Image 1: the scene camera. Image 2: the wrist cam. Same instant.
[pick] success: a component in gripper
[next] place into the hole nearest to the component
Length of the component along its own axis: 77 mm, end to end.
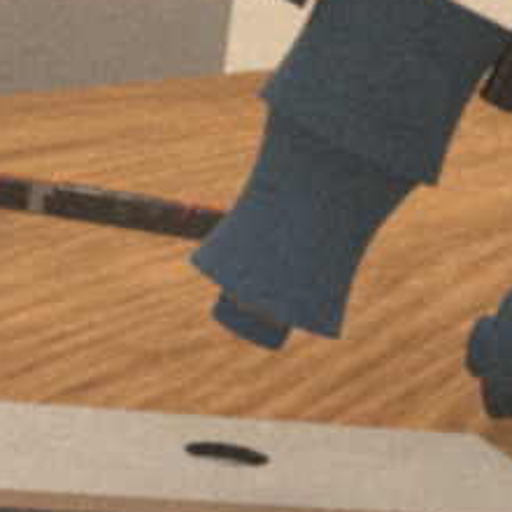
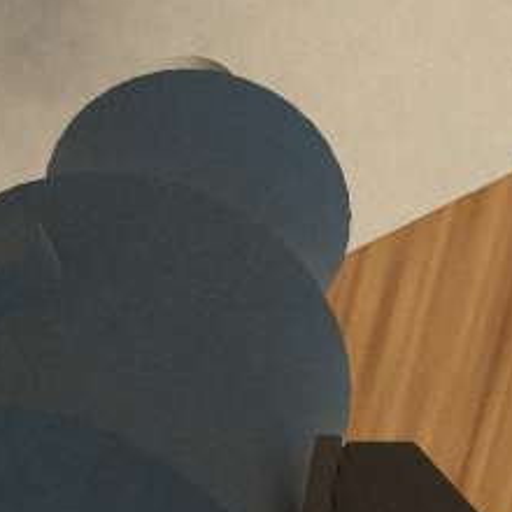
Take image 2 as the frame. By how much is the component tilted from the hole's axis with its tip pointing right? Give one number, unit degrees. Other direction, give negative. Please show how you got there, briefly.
Tip at (210, 185)
50 mm back along its center line: (99, 429)
If it were straight, that would be at (307, 404)
The difference has a component of 201.6 px left
At about 12.63 px/mm, that's 201.6 / 12.63 = 16.0 mm
Its rear end leans asin(16.0 / 50) = 19° that way, so its tip points right
=> 19
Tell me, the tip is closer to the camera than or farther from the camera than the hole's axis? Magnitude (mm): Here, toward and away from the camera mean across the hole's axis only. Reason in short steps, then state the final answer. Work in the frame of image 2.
Image 2: tip at (210, 185), hole at (183, 117)
Image 1: tip at (245, 332), hole at (226, 454)
Let g be the gap along the axis, d the offset away from image 2's camera, and s the offset to the right in image 2
s ≈ -0.4 mm
In image 2 it looks 8.5 mm out along the axis: 0.35 g + 0.94 d = 8.5
In image 1 it looks 24.2 mm out along the axis: 0.97 g + 0.24 d - 0.08 s = 24.2
Solving: g = 25.0 mm, d = -0.3 mm
=> 0.3 mm closer
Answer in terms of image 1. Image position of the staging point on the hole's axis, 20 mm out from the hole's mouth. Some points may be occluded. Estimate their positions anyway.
(239, 356)
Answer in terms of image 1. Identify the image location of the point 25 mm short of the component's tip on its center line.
(303, 222)
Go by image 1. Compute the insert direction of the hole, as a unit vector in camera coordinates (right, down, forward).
[-0.13, 0.99, 0.07]
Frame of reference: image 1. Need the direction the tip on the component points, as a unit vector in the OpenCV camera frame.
[-0.45, 0.89, 0.09]
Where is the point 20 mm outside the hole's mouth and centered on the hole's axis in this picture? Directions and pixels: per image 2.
(207, 170)
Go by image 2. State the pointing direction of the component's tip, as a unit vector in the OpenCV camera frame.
[0.00, -0.29, 0.96]
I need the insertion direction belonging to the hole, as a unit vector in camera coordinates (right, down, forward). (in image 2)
[-0.33, -0.26, 0.91]
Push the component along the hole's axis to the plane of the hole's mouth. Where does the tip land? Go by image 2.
(179, 116)
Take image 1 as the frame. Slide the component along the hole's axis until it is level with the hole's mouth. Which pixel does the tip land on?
(228, 454)
